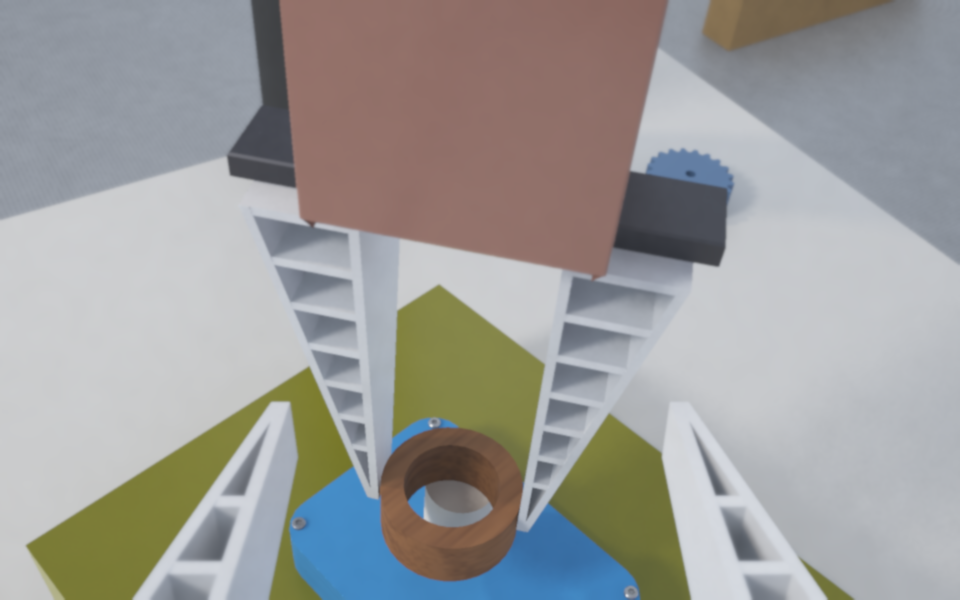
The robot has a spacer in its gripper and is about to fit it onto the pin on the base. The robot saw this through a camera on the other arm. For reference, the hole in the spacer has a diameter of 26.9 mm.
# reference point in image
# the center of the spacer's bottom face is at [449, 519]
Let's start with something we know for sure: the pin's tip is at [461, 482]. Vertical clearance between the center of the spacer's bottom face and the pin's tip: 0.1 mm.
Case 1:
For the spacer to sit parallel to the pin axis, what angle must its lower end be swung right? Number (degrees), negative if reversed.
0
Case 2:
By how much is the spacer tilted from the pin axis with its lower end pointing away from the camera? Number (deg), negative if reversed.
0
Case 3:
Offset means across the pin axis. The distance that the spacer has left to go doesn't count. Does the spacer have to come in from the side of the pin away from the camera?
No
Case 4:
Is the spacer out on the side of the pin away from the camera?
No
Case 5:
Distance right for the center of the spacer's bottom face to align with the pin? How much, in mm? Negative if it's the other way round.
+2.6
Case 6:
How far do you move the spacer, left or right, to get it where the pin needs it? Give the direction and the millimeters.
2.6 mm right
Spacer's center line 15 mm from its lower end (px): [451, 490]
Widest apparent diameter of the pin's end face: 71 px
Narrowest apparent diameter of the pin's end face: 60 px
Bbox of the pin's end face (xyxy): [425, 453, 496, 513]
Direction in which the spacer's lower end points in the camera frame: [-0.07, 0.71, 0.70]
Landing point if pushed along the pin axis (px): [449, 519]
